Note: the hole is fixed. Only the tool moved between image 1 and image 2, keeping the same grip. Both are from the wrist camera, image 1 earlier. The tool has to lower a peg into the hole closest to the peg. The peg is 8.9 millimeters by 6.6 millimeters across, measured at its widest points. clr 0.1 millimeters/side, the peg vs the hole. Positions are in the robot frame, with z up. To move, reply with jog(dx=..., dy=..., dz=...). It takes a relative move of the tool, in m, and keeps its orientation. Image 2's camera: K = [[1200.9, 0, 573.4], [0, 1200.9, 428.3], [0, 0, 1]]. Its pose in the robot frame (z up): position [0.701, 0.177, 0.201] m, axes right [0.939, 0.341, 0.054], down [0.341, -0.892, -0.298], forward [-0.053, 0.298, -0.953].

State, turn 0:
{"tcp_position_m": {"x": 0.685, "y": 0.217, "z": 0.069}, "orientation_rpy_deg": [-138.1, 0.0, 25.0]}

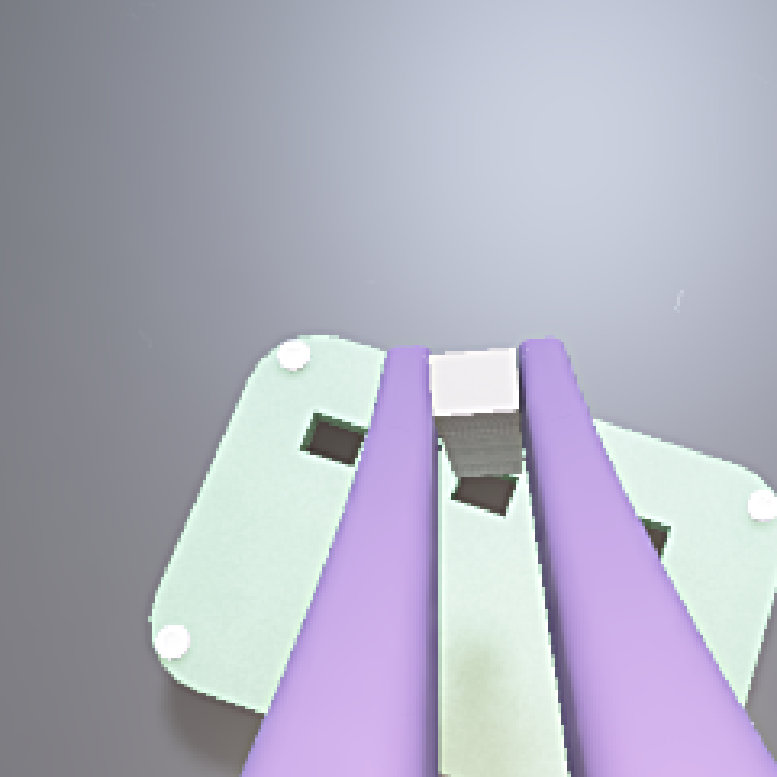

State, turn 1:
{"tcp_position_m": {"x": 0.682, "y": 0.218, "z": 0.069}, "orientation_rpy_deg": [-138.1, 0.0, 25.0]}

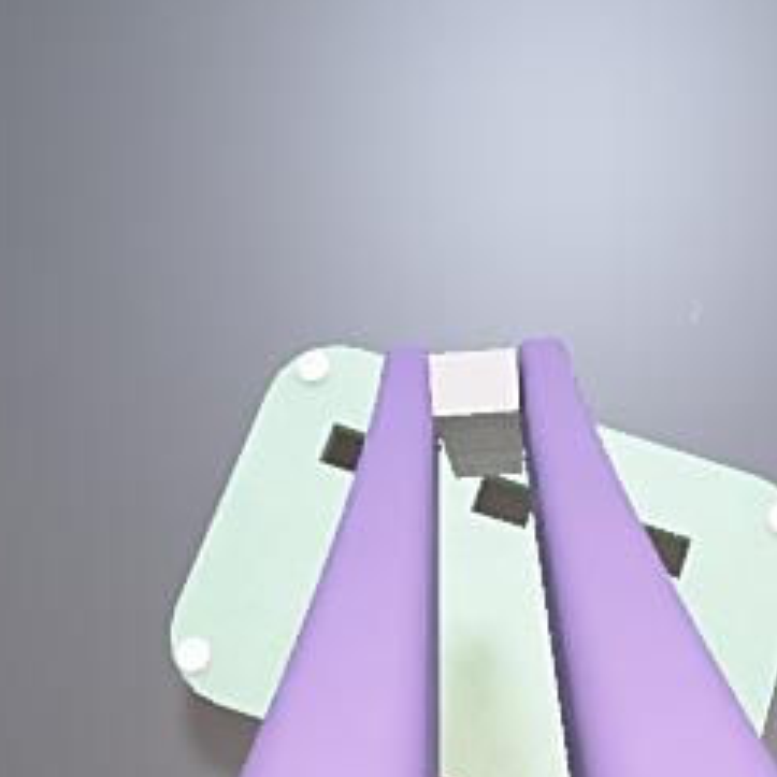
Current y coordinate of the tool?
0.218

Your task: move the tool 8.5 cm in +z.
jog(dx=0.000, dy=0.000, dz=0.085)

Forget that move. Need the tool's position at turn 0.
{"x": 0.685, "y": 0.217, "z": 0.069}
